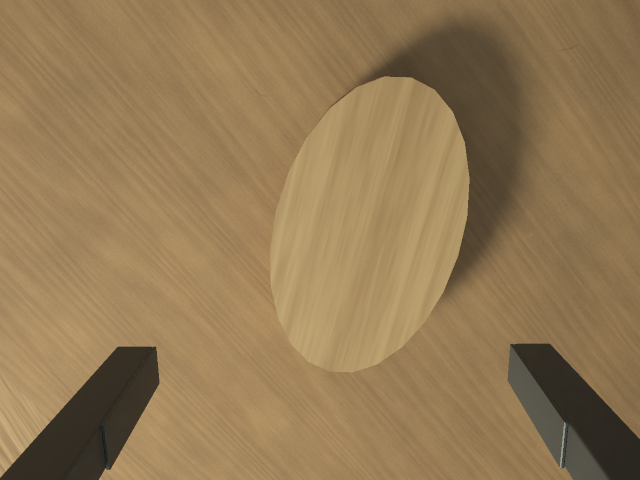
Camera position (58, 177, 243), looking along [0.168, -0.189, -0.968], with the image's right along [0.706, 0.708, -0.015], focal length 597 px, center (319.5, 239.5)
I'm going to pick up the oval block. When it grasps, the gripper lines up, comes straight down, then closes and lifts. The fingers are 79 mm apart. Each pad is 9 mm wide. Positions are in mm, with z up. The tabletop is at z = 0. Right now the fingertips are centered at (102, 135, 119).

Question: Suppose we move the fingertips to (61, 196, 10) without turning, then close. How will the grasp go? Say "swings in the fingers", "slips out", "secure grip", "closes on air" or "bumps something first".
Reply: closes on air
